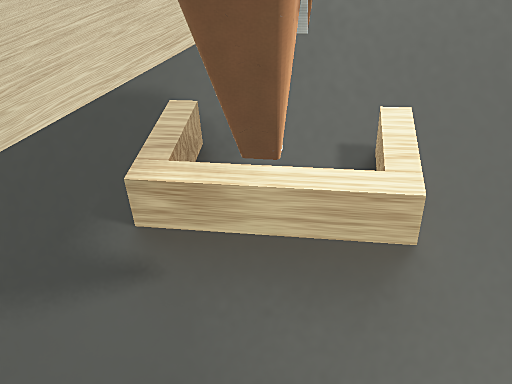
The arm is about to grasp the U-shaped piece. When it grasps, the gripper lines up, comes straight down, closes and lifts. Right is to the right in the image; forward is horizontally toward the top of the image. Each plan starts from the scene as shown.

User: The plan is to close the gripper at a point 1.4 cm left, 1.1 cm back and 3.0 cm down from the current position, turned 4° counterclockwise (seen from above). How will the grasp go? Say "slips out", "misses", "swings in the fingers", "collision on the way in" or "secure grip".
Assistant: misses

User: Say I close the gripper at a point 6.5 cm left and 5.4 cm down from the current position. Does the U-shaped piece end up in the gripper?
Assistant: No

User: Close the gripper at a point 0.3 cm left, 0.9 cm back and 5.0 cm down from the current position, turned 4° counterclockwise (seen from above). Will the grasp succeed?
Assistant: Yes.

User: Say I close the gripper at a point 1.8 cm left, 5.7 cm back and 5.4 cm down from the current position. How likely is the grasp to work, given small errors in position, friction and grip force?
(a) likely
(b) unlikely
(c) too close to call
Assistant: b

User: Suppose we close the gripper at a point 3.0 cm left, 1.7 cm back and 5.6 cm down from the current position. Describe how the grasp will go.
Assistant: It's held firmly, and lifts cleanly.

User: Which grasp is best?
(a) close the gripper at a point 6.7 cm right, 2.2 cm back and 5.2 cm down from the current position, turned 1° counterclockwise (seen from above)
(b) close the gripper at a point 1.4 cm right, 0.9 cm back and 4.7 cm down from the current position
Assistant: (b)
